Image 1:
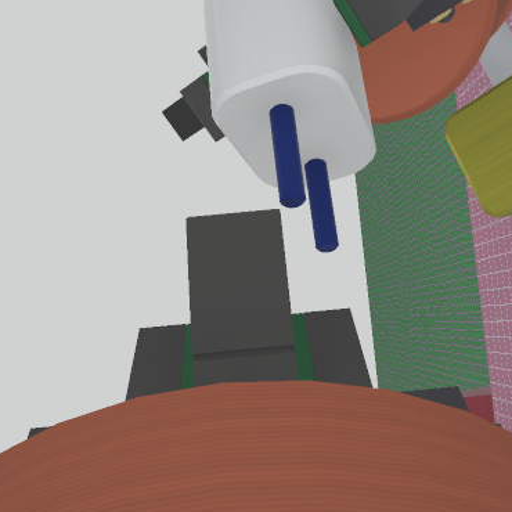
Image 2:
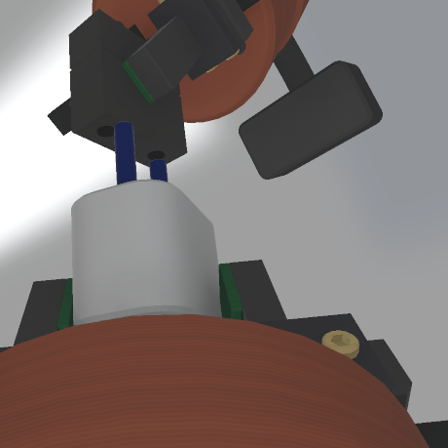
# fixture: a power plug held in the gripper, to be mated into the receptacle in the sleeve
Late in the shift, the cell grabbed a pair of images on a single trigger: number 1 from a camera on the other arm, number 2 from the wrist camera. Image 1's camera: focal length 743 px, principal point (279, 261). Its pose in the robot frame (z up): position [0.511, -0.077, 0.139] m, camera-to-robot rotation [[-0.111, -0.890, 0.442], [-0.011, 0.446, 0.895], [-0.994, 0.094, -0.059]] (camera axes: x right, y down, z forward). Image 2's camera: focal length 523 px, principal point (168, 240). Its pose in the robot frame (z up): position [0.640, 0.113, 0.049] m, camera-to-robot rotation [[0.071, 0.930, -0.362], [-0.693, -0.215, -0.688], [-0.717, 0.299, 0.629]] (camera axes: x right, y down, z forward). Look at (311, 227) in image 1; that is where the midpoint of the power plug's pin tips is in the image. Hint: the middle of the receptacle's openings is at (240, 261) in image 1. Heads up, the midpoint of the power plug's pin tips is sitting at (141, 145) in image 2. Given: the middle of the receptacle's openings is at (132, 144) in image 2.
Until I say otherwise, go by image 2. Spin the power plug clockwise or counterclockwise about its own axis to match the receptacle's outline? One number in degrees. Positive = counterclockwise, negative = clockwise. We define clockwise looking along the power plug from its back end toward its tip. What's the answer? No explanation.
19.3
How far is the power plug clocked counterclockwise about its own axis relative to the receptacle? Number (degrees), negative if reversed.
-19.3
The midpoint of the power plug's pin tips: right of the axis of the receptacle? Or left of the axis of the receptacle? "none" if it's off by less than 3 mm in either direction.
none
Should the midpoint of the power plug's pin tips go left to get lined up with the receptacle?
yes
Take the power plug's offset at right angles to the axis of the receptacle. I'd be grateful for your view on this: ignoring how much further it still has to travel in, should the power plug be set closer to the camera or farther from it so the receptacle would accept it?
farther
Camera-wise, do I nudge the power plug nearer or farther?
farther
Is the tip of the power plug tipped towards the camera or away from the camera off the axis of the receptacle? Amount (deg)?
0.3° towards
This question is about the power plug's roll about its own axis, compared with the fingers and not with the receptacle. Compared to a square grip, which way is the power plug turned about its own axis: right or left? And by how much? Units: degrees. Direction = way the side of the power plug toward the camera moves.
21.4° left
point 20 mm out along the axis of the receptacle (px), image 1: (232, 154)
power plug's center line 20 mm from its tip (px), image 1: (298, 132)
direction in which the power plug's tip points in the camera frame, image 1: [0.10, 0.90, -0.43]
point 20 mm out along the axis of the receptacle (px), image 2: (137, 210)
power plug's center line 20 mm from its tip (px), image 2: (147, 221)
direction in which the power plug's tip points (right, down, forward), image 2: [-0.08, -0.93, 0.36]
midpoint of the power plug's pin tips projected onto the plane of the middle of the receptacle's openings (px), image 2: (138, 109)
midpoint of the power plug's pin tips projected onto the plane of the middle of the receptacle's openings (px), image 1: (318, 280)
